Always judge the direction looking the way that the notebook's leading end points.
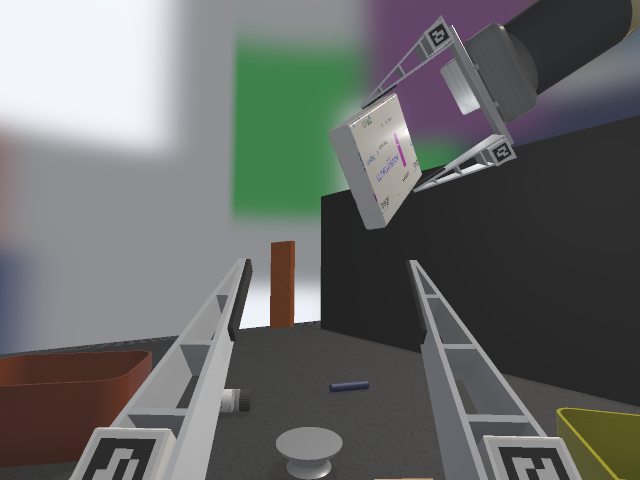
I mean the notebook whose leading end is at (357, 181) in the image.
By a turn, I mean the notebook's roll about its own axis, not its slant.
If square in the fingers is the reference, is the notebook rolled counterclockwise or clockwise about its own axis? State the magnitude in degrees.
counterclockwise, 13 deg

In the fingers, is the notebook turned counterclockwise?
yes
